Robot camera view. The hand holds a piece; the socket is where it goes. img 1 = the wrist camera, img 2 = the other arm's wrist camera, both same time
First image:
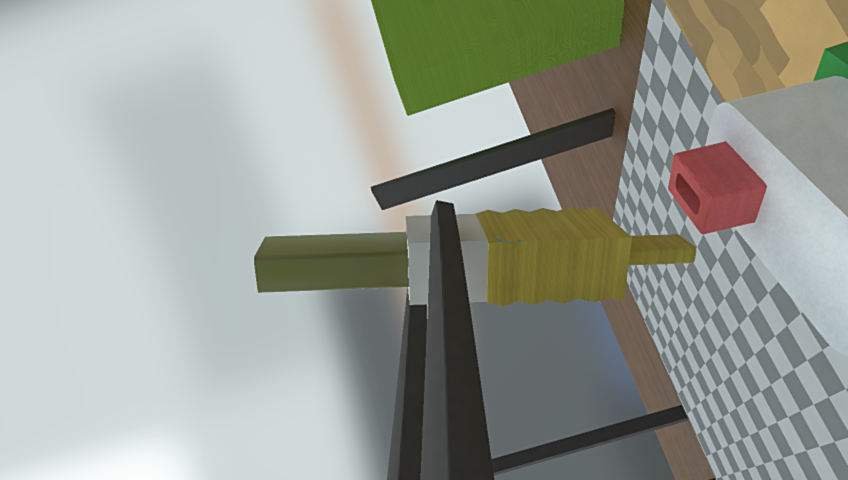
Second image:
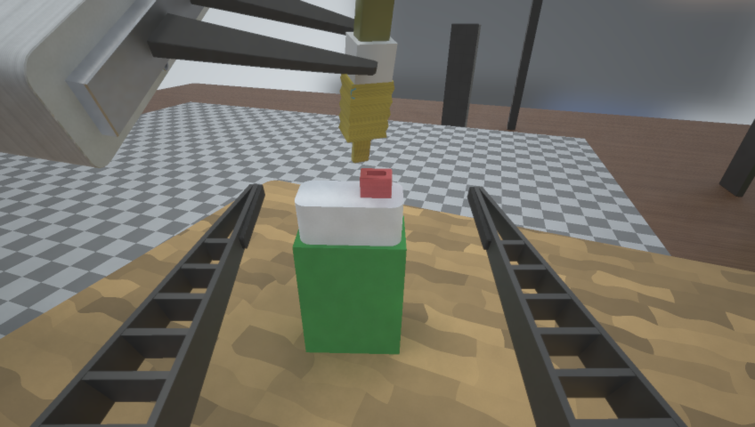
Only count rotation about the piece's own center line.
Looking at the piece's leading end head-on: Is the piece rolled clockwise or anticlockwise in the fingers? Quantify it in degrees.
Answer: 25 degrees clockwise

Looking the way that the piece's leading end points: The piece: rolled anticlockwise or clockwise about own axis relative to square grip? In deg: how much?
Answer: 25 degrees anticlockwise
